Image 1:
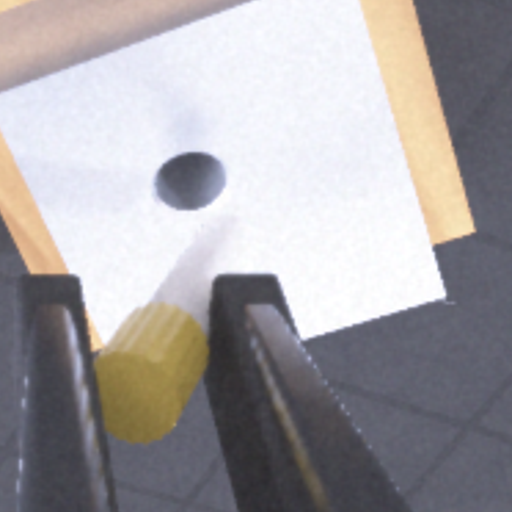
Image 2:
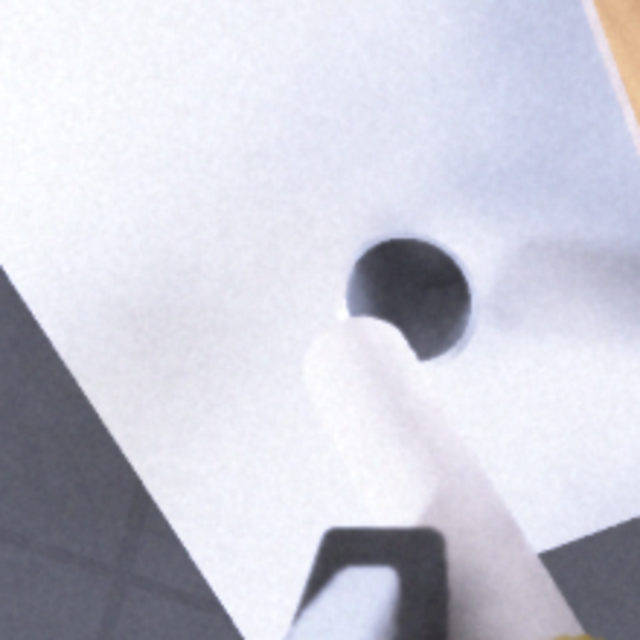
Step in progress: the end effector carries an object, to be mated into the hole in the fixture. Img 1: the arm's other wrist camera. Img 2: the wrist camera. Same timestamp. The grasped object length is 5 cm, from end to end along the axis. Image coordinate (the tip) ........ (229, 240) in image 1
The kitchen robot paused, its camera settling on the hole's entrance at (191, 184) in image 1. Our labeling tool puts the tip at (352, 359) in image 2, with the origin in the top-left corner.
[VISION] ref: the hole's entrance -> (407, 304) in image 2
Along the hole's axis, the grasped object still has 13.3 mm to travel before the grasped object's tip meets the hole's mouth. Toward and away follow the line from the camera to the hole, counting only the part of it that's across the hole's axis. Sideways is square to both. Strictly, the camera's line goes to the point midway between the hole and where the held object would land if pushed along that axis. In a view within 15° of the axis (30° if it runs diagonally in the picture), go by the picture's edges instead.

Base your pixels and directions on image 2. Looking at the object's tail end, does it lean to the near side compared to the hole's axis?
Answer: No

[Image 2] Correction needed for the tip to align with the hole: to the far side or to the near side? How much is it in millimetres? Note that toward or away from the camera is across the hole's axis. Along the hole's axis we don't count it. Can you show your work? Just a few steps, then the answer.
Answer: Image 2: tip at (352, 359), hole at (407, 304)
Image 1: tip at (229, 240), hole at (191, 184)
Let g be the gap along the axis, d the offset away from image 2's camera, and s the offset to the right in image 2
s ≈ -2.6 mm
In image 2 it looks 5.4 mm out along the axis: 0.33 g + 0.94 d + 0.03 s = 5.4
In image 1 it looks 8.9 mm out along the axis: 0.61 g - 0.58 d - 0.53 s = 8.9
Solving: g = 13.4 mm, d = 1.1 mm
So: Near side, 1.1 mm

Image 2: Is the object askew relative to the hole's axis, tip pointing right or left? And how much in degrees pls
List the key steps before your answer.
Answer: Tip at (352, 359)
30 mm back along its center line: (503, 625)
If it were straight, that would be at (280, 540)
The difference has a component of 244.1 px right
At about 16.38 px/mm, that's 244.1 / 16.38 = 14.9 mm
Its tail end leans asin(14.9 / 30) = 30° that way, so its tip points left
So: Left, 30°
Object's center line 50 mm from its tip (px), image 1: (130, 397)
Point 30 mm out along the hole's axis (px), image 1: (234, 322)
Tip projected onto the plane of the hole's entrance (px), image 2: (374, 304)
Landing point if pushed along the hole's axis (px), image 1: (210, 184)
